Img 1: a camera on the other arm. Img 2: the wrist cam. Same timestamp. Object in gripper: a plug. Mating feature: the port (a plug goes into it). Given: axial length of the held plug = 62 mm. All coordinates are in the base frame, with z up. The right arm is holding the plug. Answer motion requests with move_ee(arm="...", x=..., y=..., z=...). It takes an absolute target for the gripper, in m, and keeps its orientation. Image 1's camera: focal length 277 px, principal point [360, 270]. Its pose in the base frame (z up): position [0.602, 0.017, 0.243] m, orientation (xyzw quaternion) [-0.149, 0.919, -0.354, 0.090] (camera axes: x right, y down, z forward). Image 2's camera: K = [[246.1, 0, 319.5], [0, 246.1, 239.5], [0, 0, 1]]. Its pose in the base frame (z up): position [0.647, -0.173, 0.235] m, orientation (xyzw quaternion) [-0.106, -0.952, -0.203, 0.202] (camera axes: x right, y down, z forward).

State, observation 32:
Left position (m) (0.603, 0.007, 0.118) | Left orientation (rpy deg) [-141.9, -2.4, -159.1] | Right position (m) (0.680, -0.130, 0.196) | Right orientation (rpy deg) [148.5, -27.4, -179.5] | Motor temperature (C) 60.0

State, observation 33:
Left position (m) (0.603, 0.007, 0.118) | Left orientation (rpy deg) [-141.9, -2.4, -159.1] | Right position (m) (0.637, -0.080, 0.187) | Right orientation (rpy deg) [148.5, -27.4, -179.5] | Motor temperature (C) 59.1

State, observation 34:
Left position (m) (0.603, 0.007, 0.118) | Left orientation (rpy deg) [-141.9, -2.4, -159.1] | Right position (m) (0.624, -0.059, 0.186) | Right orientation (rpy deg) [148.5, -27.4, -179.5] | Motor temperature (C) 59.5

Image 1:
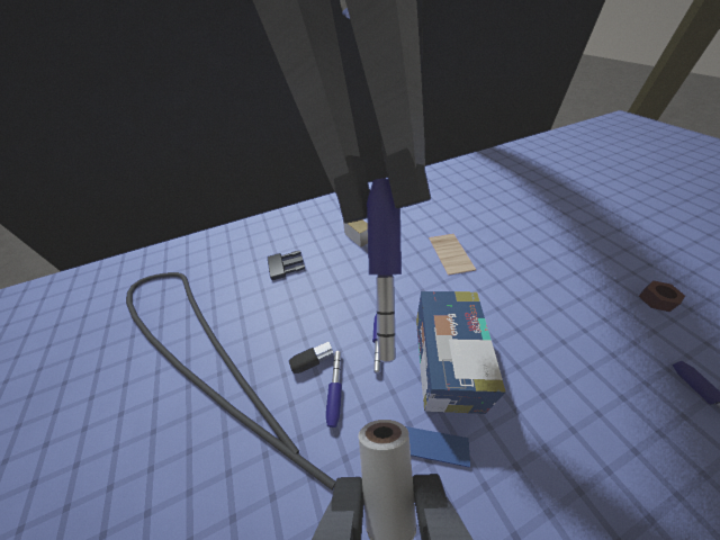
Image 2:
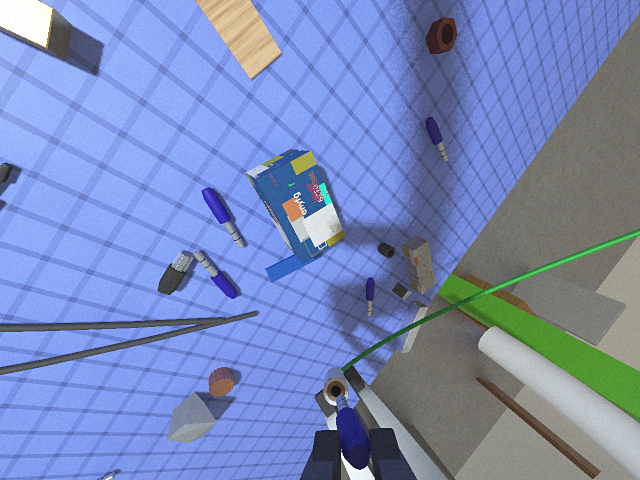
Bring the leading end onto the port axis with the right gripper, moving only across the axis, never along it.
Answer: move_ee(arm="right", x=0.627, y=-0.058, z=0.186)

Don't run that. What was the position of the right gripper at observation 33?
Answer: (0.637, -0.080, 0.187)

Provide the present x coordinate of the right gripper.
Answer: 0.624 m
